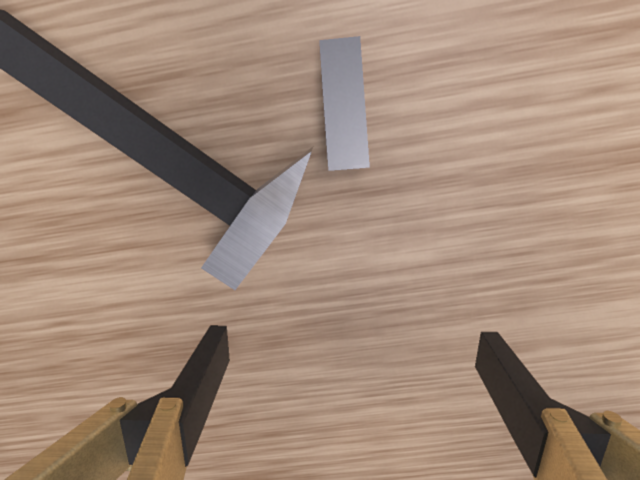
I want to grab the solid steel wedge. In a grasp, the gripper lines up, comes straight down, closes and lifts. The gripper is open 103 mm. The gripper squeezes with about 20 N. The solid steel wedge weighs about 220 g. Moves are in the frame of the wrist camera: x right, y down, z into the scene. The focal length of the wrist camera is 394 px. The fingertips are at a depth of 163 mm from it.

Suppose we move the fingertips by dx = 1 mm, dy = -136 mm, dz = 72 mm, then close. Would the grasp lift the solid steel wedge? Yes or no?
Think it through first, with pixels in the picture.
Open fingertips: (258, 85) and (431, 86)
Their height above the table: 6 mm
Way in: clear.
The fingers overlap it by 10 mm from their tips.
Width at the pads: 24 mm
Once gripped, the pads press on it head-on.
Weight: about 220 g
Center of mass: (345, 120), 19 mm horizontally from the middle of where it's gripped
The pads can hold that.
Answer: Yes
